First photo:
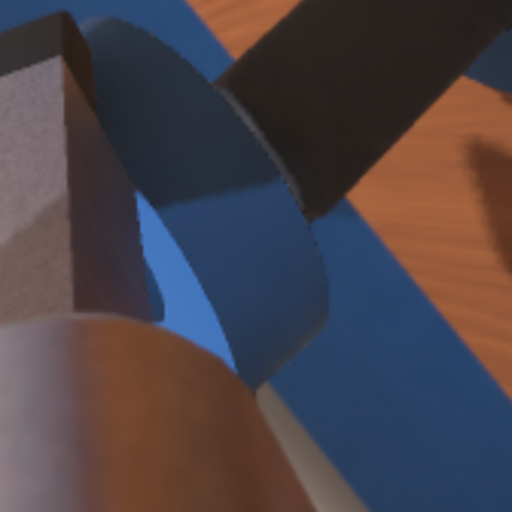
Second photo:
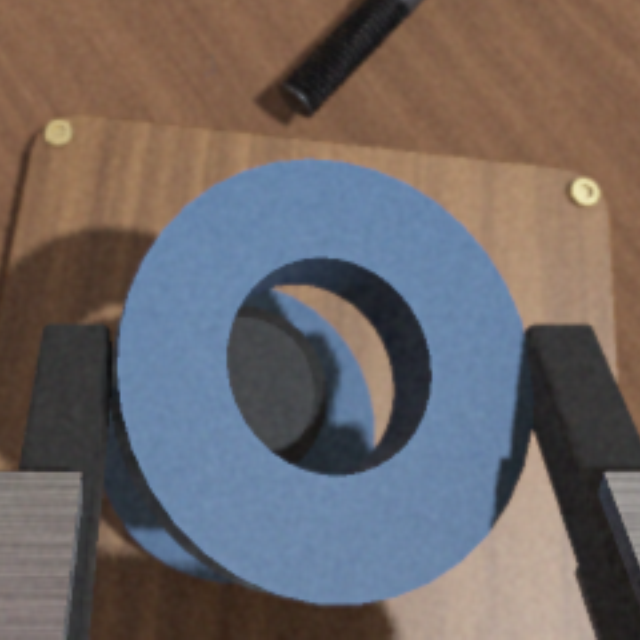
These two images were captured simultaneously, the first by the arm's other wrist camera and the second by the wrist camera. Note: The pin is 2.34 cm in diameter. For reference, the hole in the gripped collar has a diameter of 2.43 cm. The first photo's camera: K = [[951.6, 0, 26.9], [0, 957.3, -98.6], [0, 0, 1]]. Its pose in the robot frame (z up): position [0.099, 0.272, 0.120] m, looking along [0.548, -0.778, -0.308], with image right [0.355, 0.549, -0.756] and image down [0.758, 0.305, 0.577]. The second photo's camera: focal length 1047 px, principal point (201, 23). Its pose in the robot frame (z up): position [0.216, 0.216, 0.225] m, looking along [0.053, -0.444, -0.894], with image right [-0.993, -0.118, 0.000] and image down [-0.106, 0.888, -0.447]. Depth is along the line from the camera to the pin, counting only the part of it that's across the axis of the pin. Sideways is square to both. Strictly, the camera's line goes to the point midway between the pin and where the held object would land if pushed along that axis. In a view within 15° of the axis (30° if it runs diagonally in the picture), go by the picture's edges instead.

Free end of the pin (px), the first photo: (253, 160)
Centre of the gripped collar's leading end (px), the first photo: (188, 173)
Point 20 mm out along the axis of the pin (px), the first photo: (152, 258)
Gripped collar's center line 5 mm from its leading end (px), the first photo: (160, 194)
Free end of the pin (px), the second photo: (243, 389)
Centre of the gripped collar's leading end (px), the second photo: (301, 380)
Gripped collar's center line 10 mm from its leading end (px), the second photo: (320, 368)
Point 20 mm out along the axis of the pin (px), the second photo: (249, 366)
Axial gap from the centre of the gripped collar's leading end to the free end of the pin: 0.97 cm
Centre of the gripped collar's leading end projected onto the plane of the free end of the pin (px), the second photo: (295, 390)
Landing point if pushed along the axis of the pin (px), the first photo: (237, 126)
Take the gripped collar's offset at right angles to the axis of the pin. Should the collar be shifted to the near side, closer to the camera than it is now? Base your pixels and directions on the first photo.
No
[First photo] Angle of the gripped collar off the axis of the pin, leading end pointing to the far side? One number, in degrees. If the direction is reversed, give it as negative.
6
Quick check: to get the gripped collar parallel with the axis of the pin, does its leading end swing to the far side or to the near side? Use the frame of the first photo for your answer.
Near side
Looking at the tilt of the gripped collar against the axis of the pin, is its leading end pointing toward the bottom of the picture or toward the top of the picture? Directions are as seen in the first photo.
Down
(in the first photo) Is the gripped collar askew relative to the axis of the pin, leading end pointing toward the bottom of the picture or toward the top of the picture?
Down
